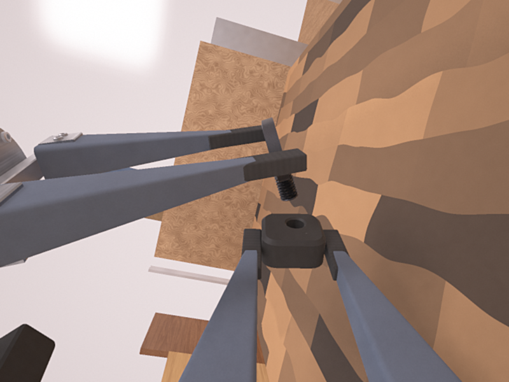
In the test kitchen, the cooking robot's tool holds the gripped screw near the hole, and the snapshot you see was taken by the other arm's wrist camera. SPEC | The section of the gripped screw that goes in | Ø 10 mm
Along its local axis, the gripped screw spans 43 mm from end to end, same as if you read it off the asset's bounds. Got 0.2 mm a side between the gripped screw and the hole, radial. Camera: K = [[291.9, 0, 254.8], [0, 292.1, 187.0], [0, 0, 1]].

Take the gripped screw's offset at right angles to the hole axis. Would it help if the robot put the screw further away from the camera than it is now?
Yes
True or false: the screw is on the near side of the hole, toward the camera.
True
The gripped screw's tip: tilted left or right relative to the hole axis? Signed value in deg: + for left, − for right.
-18
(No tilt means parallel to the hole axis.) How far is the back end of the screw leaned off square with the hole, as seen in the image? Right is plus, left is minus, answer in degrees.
-18°
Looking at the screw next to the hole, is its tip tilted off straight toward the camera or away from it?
Its tip is tilted off toward the camera.
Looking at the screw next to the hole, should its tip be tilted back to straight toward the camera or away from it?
Its tip should be tilted back away from the camera.
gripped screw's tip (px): (289, 197)
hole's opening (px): (295, 222)
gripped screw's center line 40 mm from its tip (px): (268, 126)
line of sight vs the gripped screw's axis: 69 degrees
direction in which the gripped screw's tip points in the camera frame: [0.30, 0.91, 0.30]
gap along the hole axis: 16.7 mm
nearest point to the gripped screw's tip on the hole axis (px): (297, 196)
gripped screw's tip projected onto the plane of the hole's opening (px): (288, 223)
